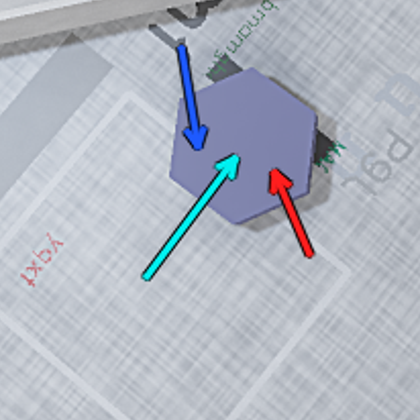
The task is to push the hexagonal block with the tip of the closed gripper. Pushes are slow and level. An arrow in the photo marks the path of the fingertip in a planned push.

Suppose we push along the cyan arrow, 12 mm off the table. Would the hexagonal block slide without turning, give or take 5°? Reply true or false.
true
